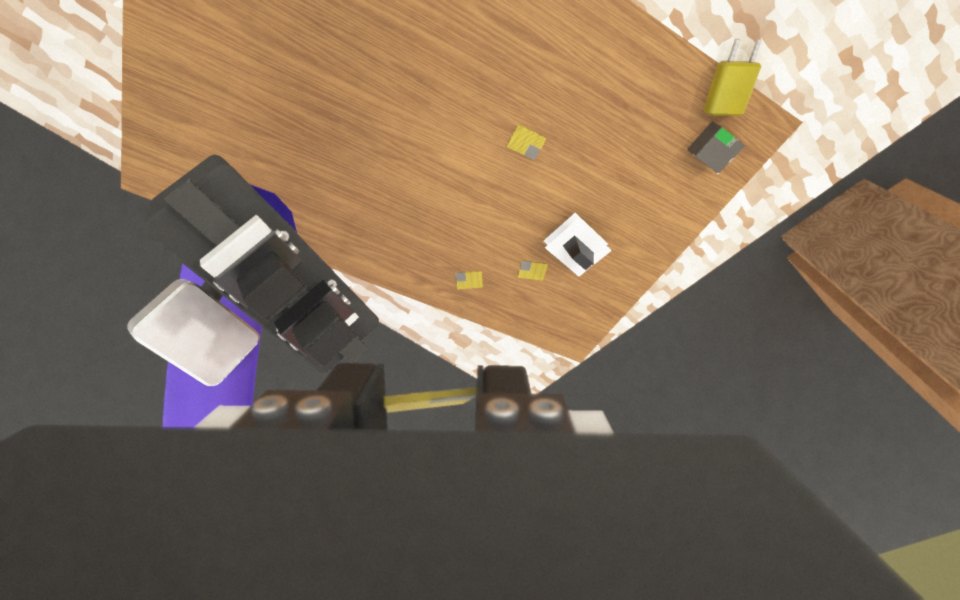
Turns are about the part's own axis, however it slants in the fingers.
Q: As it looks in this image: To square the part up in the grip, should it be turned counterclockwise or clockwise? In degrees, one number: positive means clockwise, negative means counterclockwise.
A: +8
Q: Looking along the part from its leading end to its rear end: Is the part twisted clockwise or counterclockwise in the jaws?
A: Clockwise
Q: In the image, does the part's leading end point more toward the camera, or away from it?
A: Away
